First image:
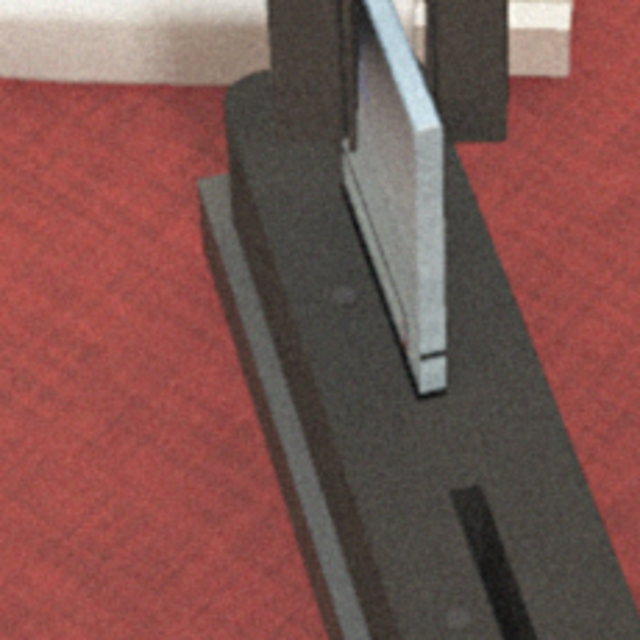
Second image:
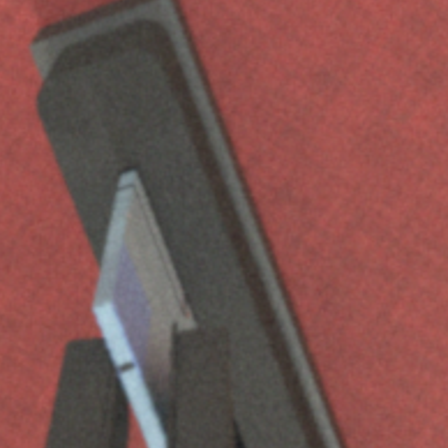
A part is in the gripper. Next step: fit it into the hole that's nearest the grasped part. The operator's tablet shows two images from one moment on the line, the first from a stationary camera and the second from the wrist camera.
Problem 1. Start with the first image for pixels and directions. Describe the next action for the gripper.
It's lined up and straight, so guide it straight in.
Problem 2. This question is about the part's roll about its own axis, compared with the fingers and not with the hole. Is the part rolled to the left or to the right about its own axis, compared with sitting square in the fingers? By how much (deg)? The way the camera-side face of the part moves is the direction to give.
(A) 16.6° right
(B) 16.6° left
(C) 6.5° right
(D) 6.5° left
A
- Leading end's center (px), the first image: (393, 282)
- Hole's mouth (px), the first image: (392, 287)
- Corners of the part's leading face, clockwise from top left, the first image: (344, 181), (368, 176), (445, 387), (421, 393)
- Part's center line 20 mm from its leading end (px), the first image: (389, 121)
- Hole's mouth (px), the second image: (158, 247)
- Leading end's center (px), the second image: (159, 249)
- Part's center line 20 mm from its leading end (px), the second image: (149, 336)
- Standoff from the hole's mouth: 0.0007 m
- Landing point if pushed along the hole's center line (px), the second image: (159, 247)
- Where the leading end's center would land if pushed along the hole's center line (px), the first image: (394, 287)
